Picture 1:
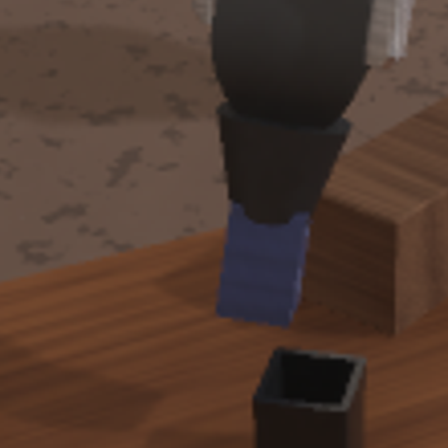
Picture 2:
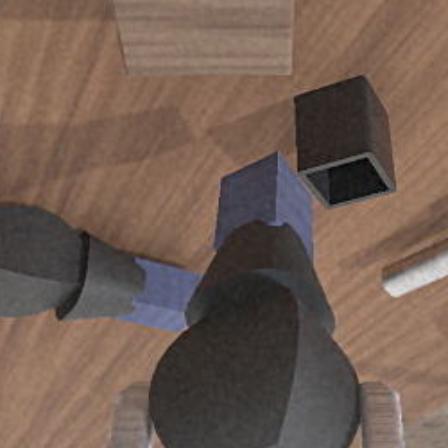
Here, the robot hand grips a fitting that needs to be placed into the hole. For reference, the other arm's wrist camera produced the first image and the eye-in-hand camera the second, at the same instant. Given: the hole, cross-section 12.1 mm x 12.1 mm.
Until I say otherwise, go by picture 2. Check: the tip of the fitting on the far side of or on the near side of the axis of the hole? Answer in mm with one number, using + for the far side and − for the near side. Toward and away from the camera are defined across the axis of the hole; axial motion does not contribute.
-6.0

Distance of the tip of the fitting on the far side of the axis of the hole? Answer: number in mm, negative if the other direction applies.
-6.0

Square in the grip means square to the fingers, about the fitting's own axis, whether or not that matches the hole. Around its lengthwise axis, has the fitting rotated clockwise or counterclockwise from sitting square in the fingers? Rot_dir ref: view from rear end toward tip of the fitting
counterclockwise

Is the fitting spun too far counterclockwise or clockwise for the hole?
Counterclockwise

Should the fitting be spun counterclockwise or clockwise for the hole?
Clockwise

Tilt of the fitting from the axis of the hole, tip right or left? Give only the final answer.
right

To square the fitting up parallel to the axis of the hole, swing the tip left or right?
left

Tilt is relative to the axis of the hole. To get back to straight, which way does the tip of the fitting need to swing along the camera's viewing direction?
Toward the camera

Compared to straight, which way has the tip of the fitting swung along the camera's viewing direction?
Away from the camera
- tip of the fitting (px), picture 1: (257, 311)
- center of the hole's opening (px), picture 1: (310, 378)
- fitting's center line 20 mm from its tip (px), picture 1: (274, 190)
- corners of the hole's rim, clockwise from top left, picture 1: (281, 351), (357, 360), (340, 406), (261, 396)
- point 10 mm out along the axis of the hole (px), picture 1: (309, 323)
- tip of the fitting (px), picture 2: (267, 185)
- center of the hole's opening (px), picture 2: (347, 182)
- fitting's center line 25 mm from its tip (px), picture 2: (262, 287)
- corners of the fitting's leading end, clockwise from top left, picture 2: (223, 176), (277, 150), (310, 193), (257, 217)
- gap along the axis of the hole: 3.7 mm
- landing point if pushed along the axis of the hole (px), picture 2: (267, 168)
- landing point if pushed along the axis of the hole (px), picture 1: (257, 330)
